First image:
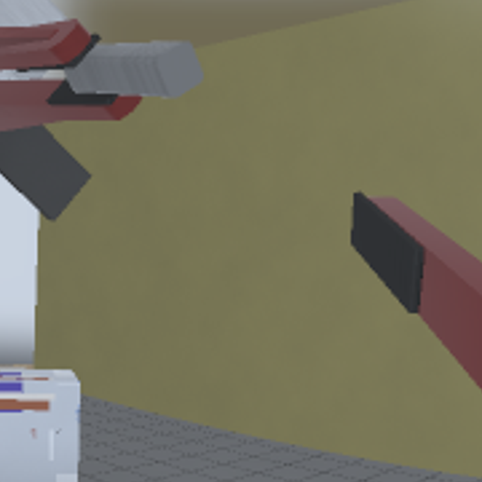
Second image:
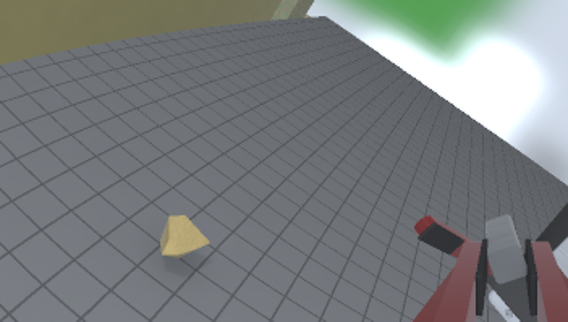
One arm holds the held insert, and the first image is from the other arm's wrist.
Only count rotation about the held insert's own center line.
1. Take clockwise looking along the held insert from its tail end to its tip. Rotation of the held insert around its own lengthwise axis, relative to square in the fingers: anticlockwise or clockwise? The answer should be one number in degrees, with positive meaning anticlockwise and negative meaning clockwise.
18.5
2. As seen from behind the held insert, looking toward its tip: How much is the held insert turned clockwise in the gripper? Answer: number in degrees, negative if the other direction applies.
-18.5
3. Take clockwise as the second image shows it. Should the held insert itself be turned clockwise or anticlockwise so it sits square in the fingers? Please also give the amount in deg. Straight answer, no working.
clockwise, 18.5 deg
